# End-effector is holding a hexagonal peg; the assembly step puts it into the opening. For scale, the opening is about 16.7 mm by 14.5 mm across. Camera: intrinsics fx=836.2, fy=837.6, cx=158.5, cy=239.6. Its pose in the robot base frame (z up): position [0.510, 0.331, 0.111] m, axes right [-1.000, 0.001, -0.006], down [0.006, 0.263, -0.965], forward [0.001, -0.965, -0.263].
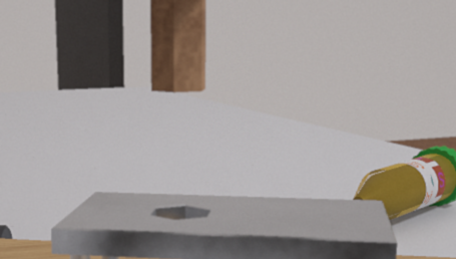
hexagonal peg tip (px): [178, 90]
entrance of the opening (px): [180, 212]
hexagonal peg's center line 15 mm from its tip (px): [178, 27]
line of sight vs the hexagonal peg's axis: 85°
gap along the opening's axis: 31 mm
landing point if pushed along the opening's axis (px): [178, 212]
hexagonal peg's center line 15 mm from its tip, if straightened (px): [178, 27]
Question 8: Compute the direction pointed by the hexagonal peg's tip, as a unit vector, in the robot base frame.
[0.00, 0.00, -1.00]
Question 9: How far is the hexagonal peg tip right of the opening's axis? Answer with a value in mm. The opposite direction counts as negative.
0
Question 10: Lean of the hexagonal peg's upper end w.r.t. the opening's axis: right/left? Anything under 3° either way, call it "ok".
ok
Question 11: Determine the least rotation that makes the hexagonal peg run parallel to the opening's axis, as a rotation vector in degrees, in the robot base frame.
[0, 0, 0]
